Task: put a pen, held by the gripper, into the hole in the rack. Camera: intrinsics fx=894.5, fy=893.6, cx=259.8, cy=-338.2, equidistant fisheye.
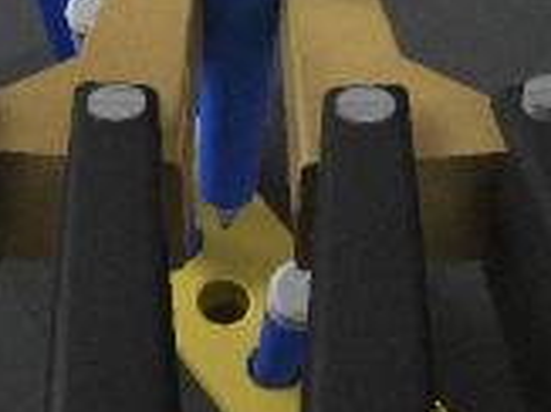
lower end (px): [224, 228]
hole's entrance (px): [224, 301]
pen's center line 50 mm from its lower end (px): [235, 79]
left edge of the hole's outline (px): [199, 301]
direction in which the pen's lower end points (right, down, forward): [-0.06, 0.86, 0.51]

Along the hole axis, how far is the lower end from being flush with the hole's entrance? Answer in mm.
Unclear from nearly end-on: probably 39 to 60 mm. A side view would settle it.
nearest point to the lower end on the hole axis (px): [224, 250]
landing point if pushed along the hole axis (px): [225, 284]

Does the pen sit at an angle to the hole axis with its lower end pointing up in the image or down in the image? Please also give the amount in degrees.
down, 6 deg

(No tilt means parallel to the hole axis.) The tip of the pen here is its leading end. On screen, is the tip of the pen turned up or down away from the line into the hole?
down

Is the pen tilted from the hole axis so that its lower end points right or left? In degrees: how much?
left, 1 deg

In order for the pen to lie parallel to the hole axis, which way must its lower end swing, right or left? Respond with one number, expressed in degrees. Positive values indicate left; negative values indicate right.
-1

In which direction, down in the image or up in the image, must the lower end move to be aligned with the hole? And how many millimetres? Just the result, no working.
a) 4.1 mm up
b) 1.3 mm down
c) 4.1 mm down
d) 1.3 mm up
c

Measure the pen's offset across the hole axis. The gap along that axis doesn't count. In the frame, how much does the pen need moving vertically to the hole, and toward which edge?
4.1 mm, toward the bottom edge
